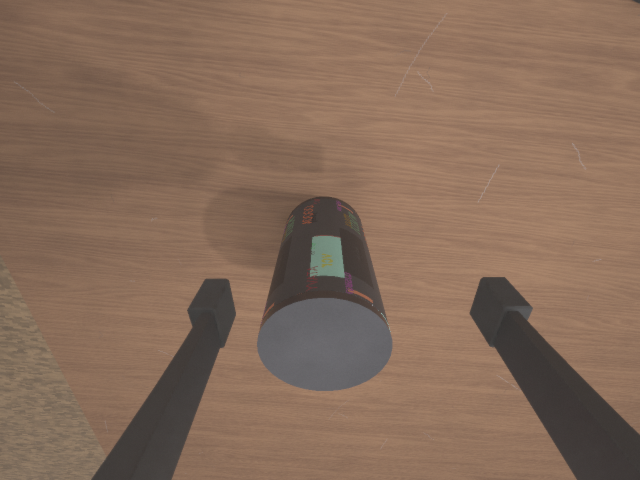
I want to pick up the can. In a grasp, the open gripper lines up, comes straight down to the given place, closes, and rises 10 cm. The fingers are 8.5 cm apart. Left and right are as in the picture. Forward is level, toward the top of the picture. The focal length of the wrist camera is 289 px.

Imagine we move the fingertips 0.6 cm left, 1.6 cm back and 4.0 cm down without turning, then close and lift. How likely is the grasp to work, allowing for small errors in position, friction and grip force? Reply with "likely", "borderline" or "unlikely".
unlikely

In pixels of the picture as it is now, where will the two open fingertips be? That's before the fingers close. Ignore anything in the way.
(247, 269) and (416, 268)

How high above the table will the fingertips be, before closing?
10.0 cm

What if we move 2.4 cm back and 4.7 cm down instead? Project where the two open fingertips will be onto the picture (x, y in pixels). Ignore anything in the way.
(263, 275) and (422, 274)

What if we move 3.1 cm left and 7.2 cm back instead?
(190, 412) and (368, 412)

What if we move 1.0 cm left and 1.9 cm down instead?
(221, 266) and (428, 264)

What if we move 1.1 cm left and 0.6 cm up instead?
(197, 308) and (450, 307)

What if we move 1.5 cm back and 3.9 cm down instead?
(258, 268) and (430, 267)

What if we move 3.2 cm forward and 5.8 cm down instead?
(256, 165) and (435, 163)

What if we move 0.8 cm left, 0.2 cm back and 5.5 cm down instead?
(246, 231) and (409, 229)
